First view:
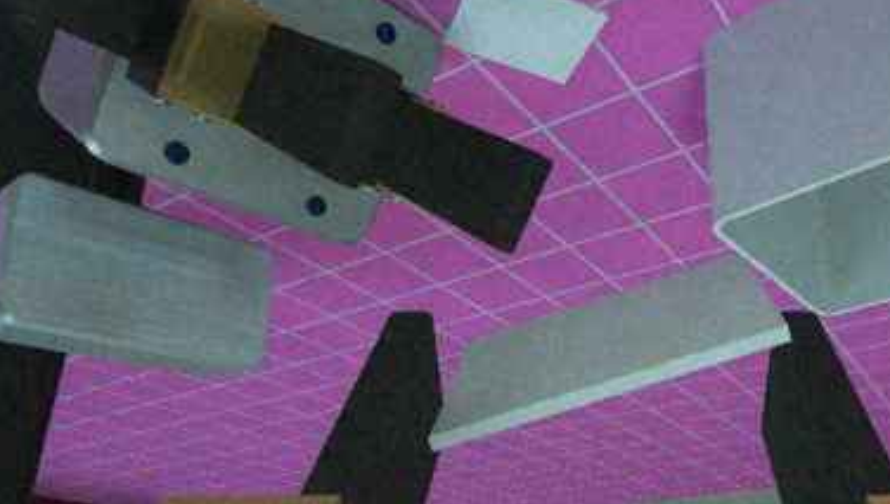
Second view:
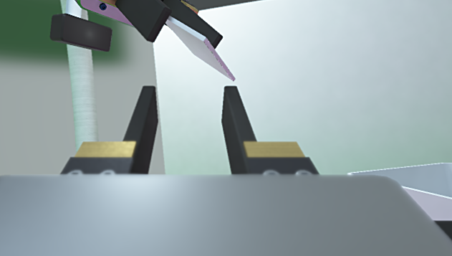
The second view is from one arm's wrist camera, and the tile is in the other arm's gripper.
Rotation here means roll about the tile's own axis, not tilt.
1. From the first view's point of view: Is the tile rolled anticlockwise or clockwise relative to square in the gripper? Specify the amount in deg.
Anticlockwise, 19°
